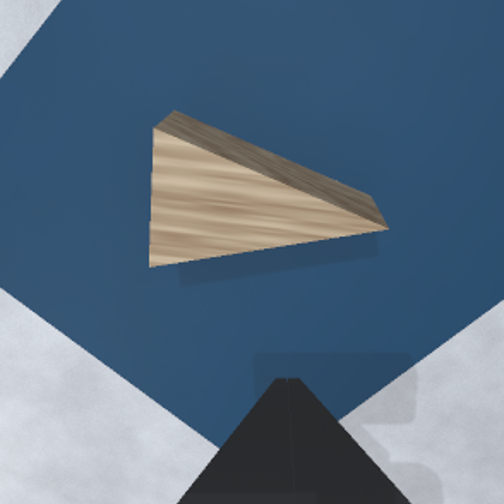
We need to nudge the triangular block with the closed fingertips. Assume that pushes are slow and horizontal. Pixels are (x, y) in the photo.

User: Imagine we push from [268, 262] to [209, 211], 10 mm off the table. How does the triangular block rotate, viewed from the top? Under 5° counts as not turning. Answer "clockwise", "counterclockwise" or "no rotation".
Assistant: clockwise
